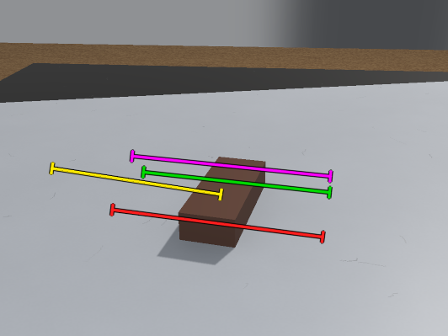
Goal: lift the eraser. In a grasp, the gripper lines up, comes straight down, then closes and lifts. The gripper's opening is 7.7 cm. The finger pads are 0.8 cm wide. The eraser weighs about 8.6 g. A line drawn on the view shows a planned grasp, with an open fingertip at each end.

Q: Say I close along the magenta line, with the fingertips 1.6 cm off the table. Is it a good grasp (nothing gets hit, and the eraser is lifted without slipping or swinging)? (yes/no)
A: no
